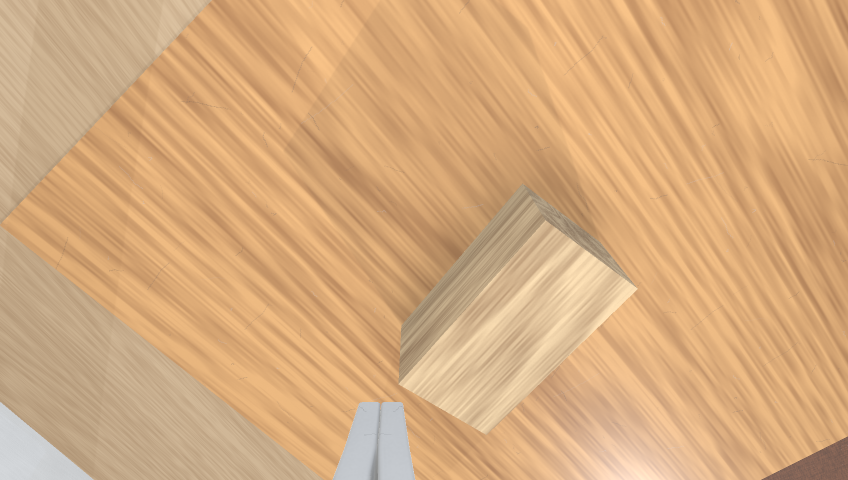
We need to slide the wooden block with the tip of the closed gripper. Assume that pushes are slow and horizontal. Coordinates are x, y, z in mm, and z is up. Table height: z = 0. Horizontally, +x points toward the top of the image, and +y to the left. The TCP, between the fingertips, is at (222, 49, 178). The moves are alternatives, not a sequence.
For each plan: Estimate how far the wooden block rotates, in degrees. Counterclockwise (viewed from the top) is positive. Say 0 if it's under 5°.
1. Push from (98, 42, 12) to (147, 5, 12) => 0
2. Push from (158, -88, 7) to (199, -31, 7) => 36
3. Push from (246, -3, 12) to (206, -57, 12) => -41
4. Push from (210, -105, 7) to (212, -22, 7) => 31
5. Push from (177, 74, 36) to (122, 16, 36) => 33
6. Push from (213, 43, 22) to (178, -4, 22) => 0
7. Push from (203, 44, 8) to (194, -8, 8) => -25
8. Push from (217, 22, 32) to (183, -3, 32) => 0
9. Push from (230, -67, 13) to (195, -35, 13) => 0
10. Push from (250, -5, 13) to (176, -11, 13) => -28
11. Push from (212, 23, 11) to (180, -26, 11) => -36
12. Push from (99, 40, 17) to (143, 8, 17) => 0
